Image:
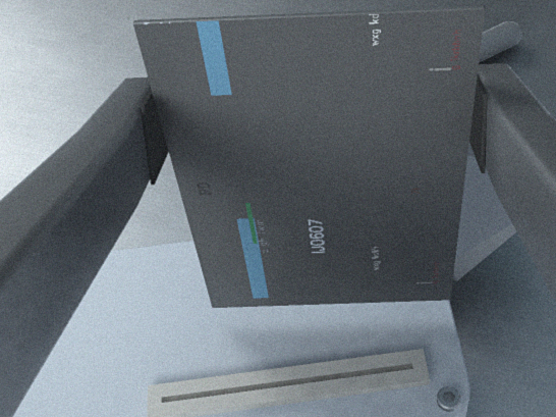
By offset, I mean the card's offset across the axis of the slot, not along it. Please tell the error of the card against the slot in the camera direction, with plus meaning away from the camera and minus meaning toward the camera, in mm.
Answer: +17 mm
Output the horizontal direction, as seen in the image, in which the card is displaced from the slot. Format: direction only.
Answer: right
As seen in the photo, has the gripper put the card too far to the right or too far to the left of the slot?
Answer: It has put it too far to the right.
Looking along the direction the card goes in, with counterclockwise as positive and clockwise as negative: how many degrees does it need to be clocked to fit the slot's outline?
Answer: 6°
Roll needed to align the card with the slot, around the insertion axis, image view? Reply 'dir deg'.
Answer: ccw 6
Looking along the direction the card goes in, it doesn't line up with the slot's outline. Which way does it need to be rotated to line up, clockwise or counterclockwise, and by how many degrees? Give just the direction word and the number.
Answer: counterclockwise 6
